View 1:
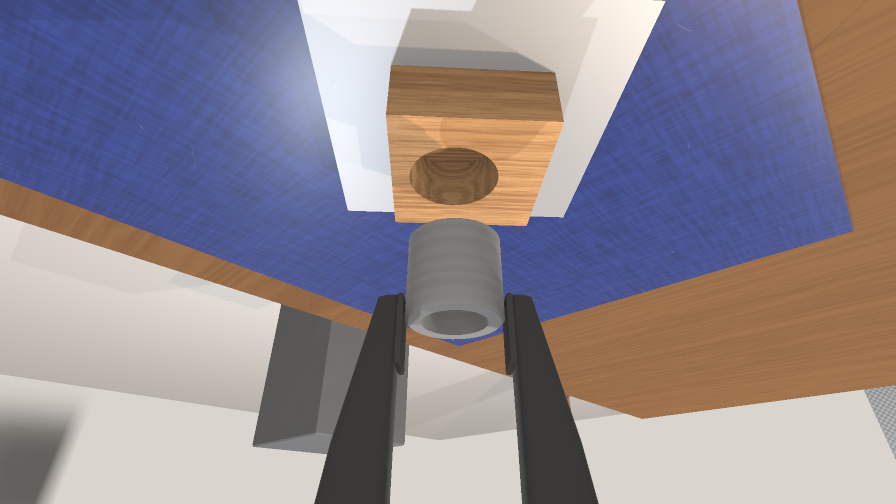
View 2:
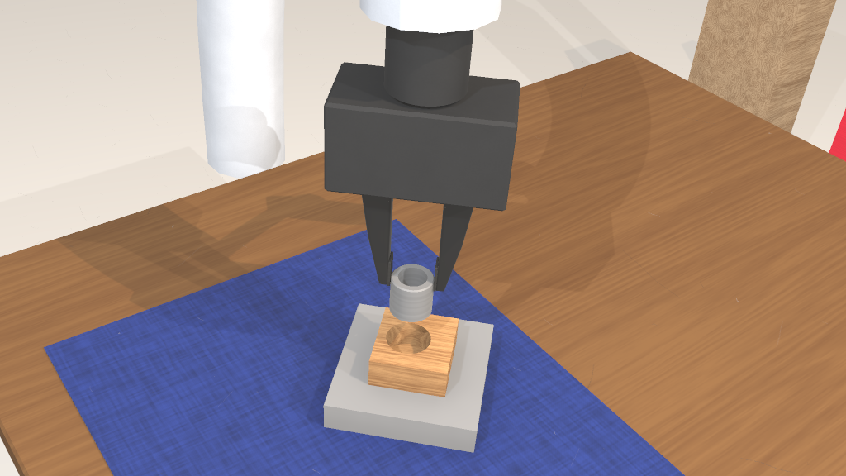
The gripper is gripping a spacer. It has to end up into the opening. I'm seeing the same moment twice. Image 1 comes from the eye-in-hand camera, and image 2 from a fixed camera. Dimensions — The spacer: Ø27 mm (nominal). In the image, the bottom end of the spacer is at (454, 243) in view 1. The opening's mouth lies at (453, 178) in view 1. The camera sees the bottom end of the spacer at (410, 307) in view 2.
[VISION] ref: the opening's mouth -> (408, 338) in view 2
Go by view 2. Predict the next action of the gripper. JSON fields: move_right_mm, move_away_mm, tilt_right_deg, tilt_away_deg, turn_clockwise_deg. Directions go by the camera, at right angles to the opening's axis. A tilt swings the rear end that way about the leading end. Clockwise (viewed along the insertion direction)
{"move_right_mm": 0.0, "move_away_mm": -0.6, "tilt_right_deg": 0, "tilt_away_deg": 0, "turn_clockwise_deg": 0}
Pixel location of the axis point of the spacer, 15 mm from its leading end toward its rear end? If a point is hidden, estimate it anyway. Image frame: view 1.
(454, 289)
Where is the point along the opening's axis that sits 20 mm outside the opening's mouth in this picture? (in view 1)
(454, 229)
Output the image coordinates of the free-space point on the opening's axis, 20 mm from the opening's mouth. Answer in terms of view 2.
(410, 314)
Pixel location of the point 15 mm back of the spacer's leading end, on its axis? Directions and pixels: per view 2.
(411, 289)
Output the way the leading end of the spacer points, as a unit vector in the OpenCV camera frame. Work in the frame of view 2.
[-0.06, 0.80, 0.60]
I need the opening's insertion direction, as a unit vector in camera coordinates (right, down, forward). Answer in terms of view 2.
[-0.06, 0.80, 0.60]
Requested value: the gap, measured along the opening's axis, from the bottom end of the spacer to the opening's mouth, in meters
0.025 m
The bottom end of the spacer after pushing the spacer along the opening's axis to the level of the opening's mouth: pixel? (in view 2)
(408, 337)
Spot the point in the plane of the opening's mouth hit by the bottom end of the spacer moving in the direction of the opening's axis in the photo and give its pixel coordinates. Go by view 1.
(453, 177)
